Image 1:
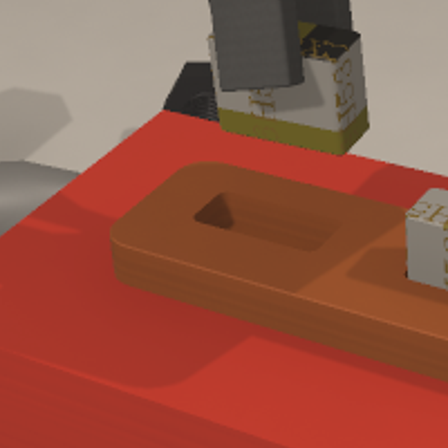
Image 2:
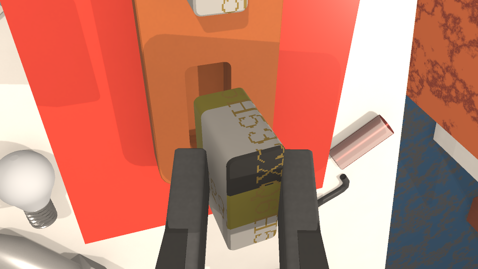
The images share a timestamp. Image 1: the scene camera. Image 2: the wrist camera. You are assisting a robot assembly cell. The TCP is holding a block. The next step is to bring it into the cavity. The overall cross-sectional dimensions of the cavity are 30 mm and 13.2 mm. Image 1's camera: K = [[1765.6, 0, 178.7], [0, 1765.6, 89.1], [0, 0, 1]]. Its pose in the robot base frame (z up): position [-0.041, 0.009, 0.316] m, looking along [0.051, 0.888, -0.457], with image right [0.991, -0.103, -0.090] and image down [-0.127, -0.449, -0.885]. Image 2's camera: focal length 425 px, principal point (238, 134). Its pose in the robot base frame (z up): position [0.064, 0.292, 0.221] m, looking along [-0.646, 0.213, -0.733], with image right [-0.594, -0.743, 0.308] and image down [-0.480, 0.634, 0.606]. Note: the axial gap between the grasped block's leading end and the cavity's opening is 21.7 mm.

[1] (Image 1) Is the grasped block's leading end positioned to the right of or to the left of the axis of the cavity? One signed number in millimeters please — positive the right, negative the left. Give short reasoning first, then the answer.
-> Leading end at (294, 129), cavity at (266, 220)
Gap along the axis ≈ 21.7 mm
Pushed straight in, it lands at (300, 221)
Its miss has a component of 33.8 px to the right
Scale that way ≈ 4.84 px/mm
Offset = 33.8 / 4.84 = 7.0 mm
=> 7.0
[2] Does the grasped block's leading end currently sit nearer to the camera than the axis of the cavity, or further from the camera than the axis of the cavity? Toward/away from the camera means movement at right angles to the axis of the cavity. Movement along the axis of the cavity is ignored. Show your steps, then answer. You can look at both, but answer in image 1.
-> Image 1: leading end at (294, 129), cavity at (266, 220)
Image 2: leading end at (220, 139), cavity at (209, 109)
Let g be the gap along the axis, d the offset away from image 1's camera, and s the offset to the right in image 1
s ≈ 7.0 mm
In image 1 it looks 17.8 mm out along the axis: 0.85 g + 0.53 d - 0.01 s = 17.8
In image 2 it looks -0.8 mm across the axis (right is positive): -0.97 d - 0.25 s = -0.8
Solving: g = 21.6 mm, d = -1.0 mm
=> nearer
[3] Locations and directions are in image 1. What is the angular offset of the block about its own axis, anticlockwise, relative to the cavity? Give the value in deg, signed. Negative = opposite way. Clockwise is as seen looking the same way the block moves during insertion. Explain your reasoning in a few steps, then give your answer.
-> Across its leading end, its midline runs from (235, 117) to (356, 142)
Matched to the cavity, that would run from (235, 116) to (355, 142)
So it's rolled about 1° anticlockwise
=> 1
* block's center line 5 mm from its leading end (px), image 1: (291, 108)
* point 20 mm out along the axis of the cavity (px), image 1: (260, 136)
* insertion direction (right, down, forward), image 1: [0.09, 0.88, 0.46]
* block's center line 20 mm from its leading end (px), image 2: (251, 197)
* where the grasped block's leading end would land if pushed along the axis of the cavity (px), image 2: (199, 92)
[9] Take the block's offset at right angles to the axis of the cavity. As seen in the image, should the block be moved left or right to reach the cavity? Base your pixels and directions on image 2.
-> Right
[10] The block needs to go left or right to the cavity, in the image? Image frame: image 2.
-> Right
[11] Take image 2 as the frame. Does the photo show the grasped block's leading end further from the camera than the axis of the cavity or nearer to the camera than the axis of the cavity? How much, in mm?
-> nearer, 7.0 mm
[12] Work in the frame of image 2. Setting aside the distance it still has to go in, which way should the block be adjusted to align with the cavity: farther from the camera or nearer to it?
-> Farther
